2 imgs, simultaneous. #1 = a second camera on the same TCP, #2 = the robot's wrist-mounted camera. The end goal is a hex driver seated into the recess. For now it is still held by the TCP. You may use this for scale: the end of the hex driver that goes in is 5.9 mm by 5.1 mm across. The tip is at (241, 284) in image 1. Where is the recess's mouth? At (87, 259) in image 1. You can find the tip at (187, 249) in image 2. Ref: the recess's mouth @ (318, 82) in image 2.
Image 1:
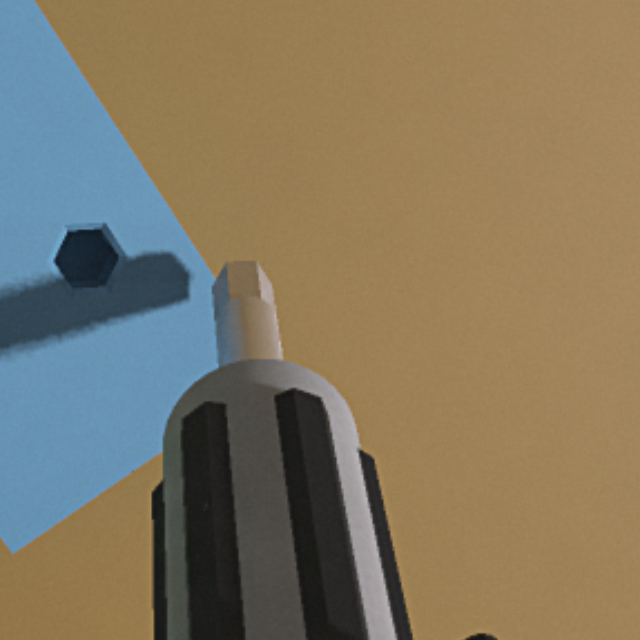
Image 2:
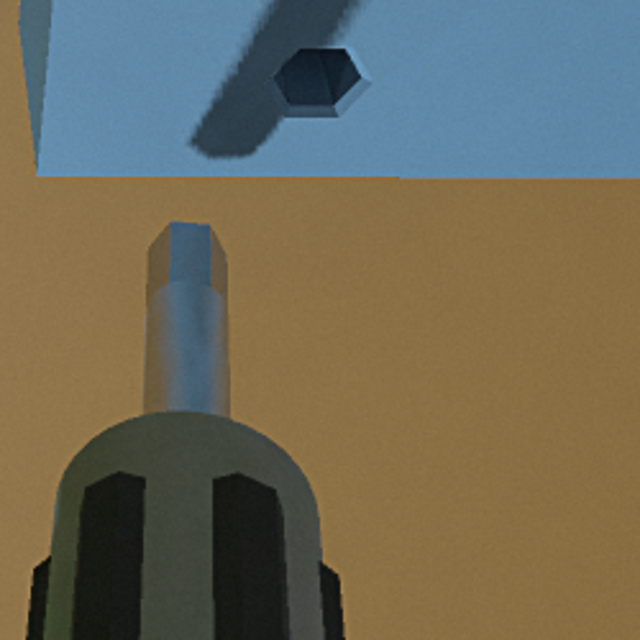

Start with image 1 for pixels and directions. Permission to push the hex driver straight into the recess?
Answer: No. Tilt the hex driver's back end 8° right and 16° up in the image, pivoting on its tip. Move the hex driver 14.4 mm left and 2.1 mm up in the image. Then guide it straight in.
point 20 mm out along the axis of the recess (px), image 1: (112, 280)
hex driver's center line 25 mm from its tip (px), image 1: (254, 393)
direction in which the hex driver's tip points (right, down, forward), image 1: [-0.06, -0.52, 0.85]
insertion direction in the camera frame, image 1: [-0.21, -0.26, 0.94]
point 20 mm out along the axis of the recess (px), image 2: (369, 270)
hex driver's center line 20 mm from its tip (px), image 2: (186, 388)
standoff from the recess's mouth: 6.9 mm
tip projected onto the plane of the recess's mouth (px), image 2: (175, 188)
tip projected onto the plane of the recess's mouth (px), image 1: (229, 277)
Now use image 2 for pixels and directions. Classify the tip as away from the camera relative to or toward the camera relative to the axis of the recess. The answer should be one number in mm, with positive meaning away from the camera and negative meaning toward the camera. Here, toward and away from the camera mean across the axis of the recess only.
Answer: 7.9
